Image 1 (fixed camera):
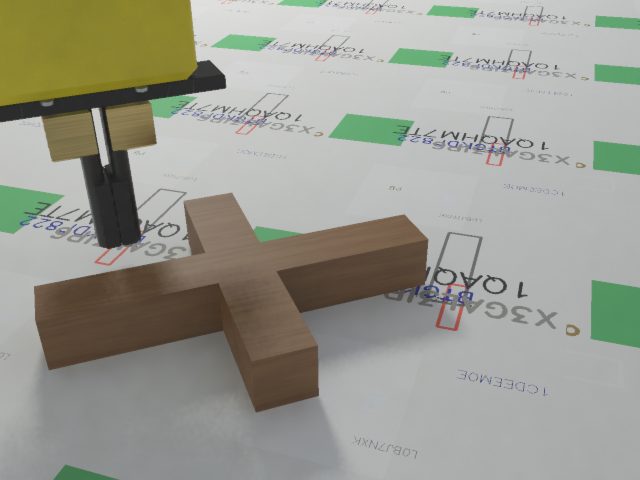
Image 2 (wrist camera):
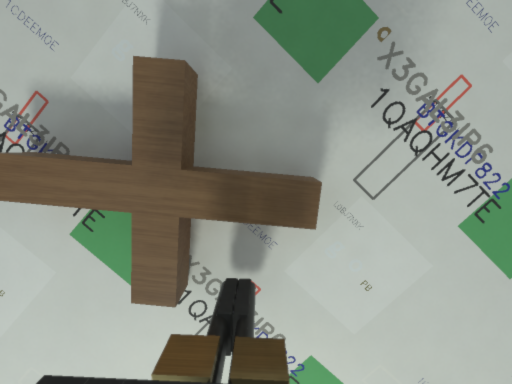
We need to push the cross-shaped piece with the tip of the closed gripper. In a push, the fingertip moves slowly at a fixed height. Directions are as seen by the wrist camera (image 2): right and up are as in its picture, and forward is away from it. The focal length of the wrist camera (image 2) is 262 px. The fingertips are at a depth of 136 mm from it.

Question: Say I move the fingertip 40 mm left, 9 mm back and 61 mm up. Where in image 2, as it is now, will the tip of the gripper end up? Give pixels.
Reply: (154, 177)

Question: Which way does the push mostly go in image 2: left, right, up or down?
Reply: up

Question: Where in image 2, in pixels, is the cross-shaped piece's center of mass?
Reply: (164, 188)

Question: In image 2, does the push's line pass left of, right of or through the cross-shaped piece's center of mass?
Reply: Through it

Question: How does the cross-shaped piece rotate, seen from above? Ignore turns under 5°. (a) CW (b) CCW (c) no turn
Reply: c

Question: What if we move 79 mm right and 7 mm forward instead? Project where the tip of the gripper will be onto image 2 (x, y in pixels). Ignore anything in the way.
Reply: (382, 290)

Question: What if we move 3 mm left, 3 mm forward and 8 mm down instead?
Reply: (232, 308)
